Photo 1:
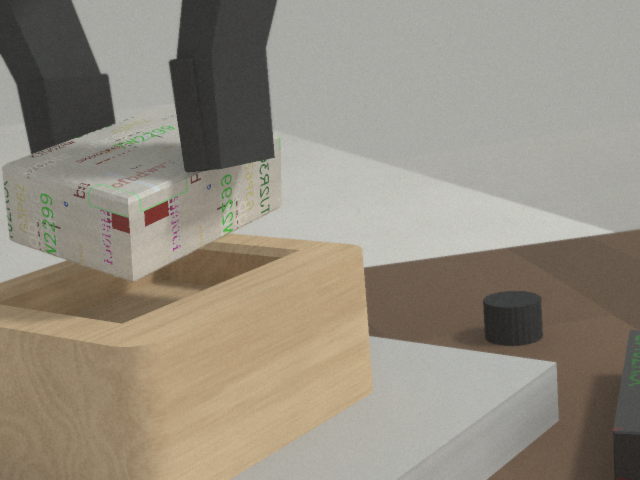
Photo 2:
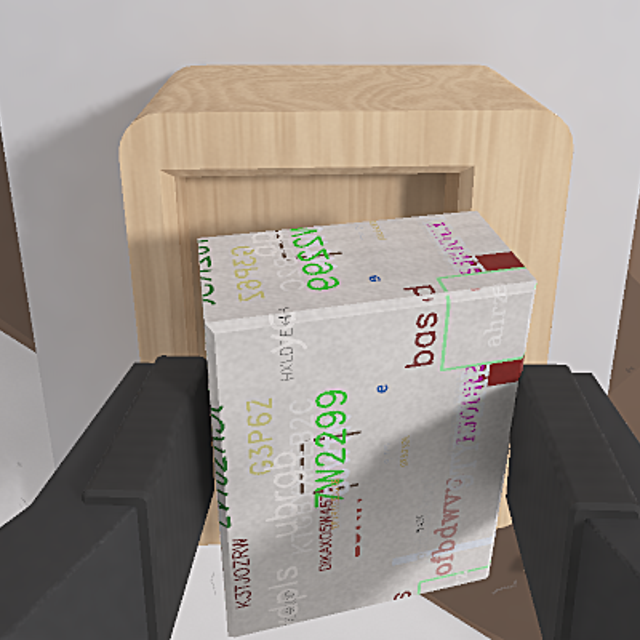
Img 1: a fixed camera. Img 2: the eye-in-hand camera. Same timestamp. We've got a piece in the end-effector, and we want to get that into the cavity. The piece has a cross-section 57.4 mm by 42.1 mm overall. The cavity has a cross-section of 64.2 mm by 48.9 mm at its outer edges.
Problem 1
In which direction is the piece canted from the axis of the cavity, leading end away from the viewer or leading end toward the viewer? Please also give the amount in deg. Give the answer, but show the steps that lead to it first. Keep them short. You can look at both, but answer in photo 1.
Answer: If it were straight, the piece would be seen about 78° from end-on
It's seen about 67° from end-on
Its tail end leans 78 - 67 = 11° toward the viewer, so its leading end points away from the viewer
=> 11° away

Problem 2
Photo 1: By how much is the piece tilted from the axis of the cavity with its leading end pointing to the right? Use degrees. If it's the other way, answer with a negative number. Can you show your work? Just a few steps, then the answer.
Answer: Leading end at [150, 225]
20 mm back along its center line: [145, 152]
If it were straight, that would be at [141, 149]
The difference has a component of 4.1 px to the right
At about 3.97 px/mm, that's 4.1 / 3.97 = 1.0 mm
Its tail end leans asin(1.0 / 20) = 3° that way, so its leading end points to the left
=> -3
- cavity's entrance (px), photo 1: [141, 274]
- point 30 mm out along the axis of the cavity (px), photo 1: [128, 161]
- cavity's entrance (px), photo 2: [320, 342]
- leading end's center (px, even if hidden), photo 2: [338, 372]
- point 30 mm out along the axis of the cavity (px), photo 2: [327, 463]
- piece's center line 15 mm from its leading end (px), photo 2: [361, 442]
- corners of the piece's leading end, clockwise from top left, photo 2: [204, 240], [467, 213], [439, 472], [223, 513]
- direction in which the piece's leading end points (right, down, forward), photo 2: [-0.24, -0.40, 0.88]
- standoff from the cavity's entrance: 12.7 mm
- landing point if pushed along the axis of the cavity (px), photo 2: [334, 329]
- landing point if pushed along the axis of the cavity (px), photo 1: [155, 272]
